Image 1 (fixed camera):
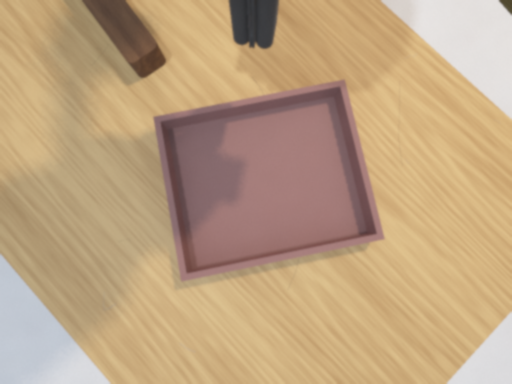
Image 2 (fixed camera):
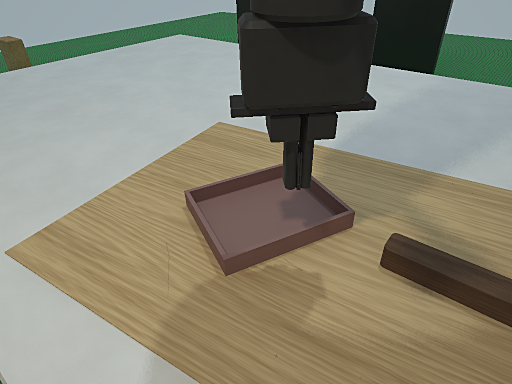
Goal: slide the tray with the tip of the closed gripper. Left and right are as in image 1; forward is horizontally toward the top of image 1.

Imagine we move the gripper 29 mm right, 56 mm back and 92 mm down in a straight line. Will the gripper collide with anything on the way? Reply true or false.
true
